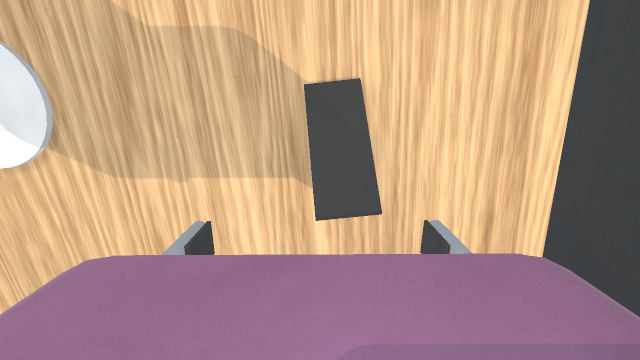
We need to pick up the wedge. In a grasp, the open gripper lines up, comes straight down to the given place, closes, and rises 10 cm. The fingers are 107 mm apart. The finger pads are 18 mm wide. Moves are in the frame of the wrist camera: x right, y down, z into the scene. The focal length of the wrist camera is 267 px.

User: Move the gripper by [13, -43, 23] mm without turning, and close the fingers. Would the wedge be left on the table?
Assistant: No

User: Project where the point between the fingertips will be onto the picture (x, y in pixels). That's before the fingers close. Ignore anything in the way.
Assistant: [339, 157]

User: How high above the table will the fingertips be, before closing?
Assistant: 23 mm
